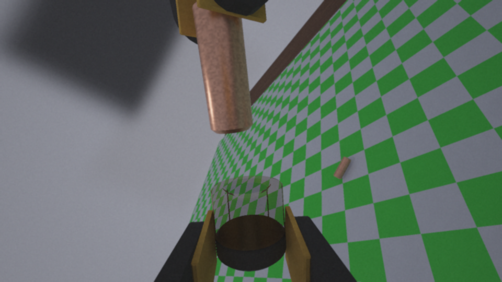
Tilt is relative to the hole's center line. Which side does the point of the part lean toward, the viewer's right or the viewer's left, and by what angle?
The viewer's right, 3°
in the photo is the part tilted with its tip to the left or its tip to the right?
right
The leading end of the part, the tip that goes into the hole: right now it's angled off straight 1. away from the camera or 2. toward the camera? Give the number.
1
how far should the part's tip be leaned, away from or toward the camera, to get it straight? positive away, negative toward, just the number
-7°
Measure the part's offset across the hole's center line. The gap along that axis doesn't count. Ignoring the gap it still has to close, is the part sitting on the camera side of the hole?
Yes
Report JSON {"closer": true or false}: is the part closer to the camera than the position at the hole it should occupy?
{"closer": true}
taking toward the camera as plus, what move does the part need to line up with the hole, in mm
-1.8 mm
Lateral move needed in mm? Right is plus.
3.4 mm
